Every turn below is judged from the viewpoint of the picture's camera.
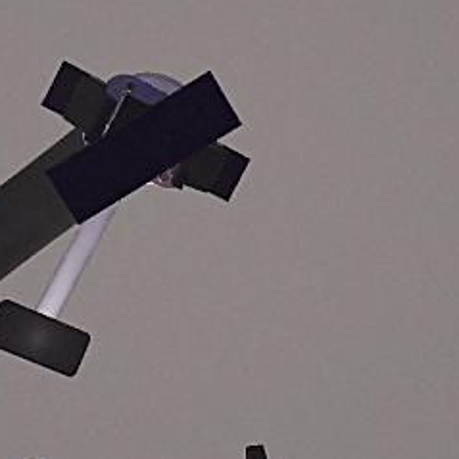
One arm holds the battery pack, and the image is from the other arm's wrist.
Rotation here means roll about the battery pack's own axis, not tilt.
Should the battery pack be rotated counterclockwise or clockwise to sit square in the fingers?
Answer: Counterclockwise
